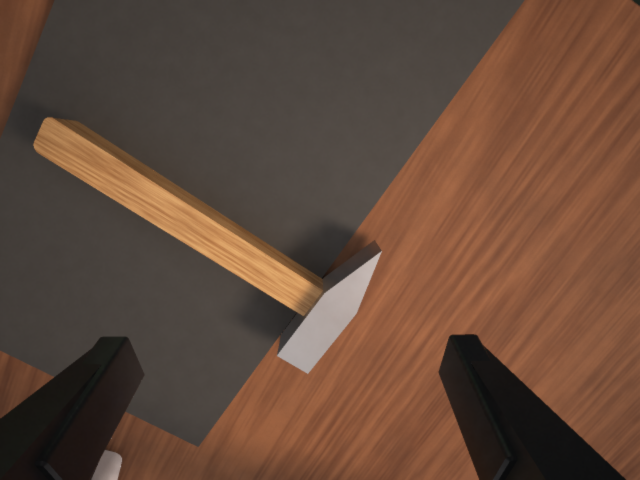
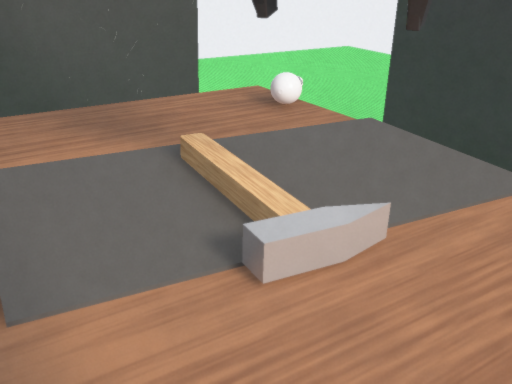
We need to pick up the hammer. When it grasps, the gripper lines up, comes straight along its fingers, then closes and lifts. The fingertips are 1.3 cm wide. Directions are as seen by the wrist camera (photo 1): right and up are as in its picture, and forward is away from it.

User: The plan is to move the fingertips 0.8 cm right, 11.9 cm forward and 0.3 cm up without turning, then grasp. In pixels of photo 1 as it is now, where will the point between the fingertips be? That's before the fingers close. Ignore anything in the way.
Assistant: [320, 283]

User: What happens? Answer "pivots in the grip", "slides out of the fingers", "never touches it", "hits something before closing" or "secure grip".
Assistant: hits something before closing

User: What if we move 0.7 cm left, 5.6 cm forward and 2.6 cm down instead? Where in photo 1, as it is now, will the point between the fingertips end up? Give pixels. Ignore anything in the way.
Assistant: [287, 367]

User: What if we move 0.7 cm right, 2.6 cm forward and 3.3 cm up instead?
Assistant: [317, 237]

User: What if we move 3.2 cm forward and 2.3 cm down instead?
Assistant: [298, 385]

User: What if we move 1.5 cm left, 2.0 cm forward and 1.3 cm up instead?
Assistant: [253, 294]
